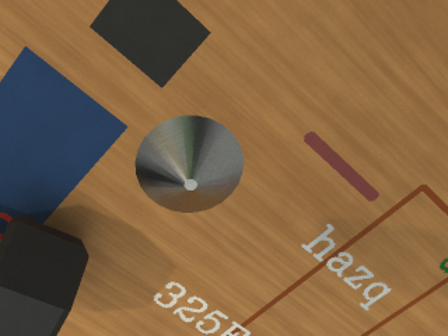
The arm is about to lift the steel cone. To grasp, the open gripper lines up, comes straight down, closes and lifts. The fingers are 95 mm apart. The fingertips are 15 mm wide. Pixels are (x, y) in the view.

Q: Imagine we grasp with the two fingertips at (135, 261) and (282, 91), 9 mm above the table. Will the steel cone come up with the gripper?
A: No
